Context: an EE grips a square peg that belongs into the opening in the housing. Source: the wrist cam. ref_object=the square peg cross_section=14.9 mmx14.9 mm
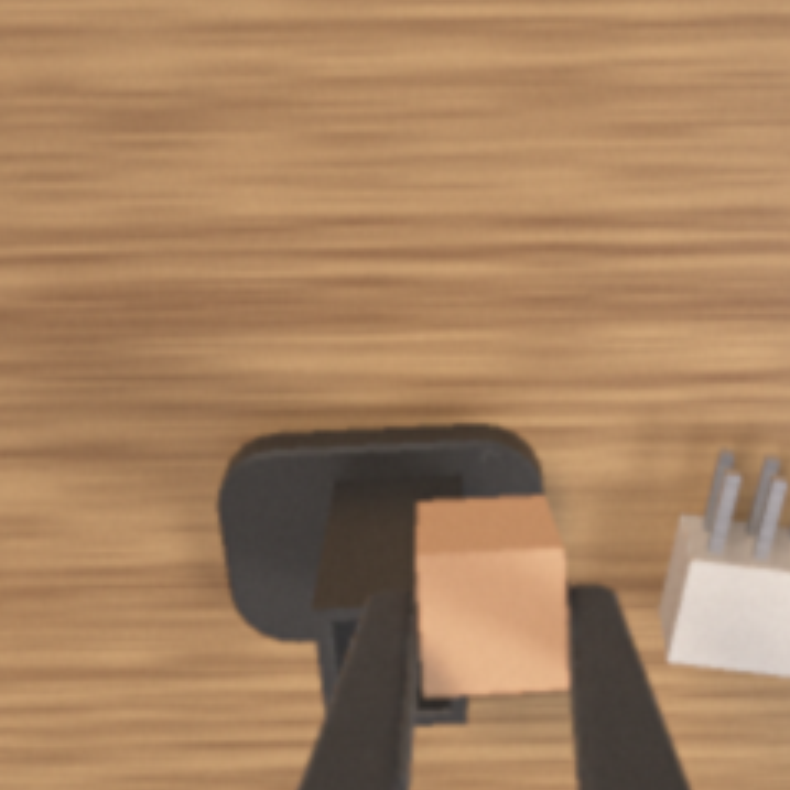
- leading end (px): (484, 560)

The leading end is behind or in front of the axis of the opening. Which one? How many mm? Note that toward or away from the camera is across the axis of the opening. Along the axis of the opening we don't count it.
41.8 mm in front

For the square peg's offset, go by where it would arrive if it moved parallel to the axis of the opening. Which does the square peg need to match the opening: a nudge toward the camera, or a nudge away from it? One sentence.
It needs a nudge away from the camera.
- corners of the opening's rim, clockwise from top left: (330, 624), (442, 619), (449, 711), (341, 716)

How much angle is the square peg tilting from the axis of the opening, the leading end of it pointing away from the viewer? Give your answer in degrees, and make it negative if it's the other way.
17

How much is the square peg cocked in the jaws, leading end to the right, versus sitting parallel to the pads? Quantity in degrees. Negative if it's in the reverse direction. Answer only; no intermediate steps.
-3
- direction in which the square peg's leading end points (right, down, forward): [-0.05, -0.23, 0.97]
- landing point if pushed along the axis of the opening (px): (484, 421)
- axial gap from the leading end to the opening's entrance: 39.3 mm

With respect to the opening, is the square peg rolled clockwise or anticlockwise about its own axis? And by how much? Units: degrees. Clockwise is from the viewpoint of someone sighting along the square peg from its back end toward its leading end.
1° clockwise
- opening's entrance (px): (391, 668)
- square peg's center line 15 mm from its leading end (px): (488, 591)
